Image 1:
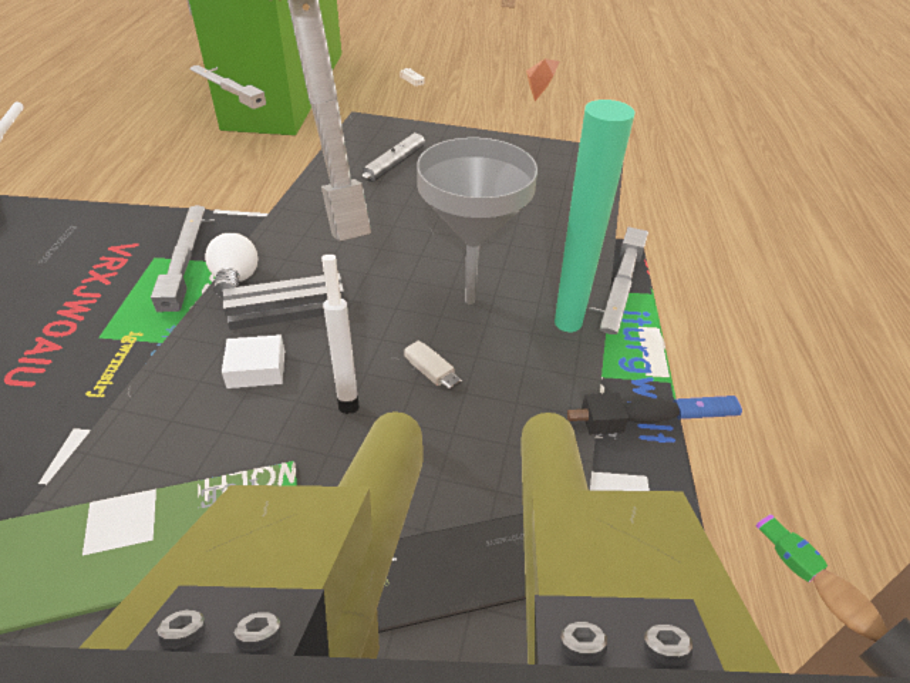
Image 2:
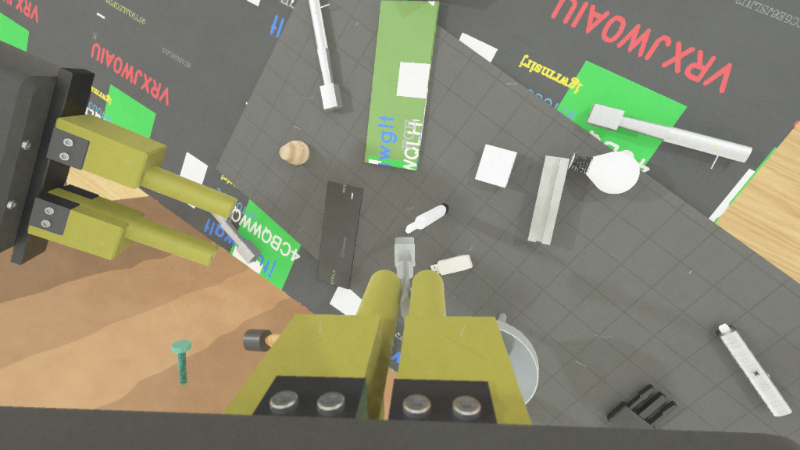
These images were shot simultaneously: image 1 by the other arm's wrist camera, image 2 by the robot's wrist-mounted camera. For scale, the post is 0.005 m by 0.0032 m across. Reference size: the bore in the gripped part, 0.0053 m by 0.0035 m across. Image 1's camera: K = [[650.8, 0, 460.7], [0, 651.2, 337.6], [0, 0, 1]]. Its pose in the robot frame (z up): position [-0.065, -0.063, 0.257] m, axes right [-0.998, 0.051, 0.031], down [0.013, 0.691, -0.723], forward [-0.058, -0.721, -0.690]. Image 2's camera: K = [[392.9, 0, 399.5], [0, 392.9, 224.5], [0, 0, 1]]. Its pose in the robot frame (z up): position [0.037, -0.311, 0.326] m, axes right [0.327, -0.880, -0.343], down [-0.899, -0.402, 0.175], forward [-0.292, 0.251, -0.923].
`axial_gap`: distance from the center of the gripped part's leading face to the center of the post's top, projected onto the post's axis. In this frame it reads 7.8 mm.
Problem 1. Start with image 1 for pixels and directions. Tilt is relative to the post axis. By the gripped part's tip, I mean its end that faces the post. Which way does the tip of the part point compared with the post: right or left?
Right
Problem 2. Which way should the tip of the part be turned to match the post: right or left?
Left
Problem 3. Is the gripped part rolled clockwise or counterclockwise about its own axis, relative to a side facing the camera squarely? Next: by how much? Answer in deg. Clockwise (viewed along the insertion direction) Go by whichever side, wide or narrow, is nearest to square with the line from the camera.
counterclockwise, 12 degrees
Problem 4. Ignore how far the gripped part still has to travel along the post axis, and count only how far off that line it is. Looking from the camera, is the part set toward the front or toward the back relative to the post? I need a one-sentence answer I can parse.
It is set toward the back.
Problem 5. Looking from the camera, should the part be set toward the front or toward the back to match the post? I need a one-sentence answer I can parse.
It should be set toward the front.
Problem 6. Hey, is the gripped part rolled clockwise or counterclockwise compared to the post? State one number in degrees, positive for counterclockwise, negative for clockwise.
22
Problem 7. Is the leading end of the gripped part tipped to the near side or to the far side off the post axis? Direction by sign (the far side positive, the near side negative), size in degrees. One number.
-19
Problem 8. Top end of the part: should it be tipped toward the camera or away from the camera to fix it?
toward
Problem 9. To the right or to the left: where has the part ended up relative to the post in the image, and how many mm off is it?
To the right, 9.2 mm
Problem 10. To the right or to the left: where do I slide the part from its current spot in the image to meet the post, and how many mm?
To the left, 9.2 mm
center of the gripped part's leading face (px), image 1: (351, 234)
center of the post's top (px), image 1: (328, 257)
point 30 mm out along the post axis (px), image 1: (319, 185)
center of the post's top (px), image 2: (408, 229)
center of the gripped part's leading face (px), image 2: (404, 247)
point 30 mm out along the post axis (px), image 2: (390, 239)
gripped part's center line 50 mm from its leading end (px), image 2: (405, 272)
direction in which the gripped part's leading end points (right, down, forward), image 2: [0.01, -0.16, 0.99]
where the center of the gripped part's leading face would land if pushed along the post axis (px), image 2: (409, 244)
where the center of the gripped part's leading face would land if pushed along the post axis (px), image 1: (353, 251)
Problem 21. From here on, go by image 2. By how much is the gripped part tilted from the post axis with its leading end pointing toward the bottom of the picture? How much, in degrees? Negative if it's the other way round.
1
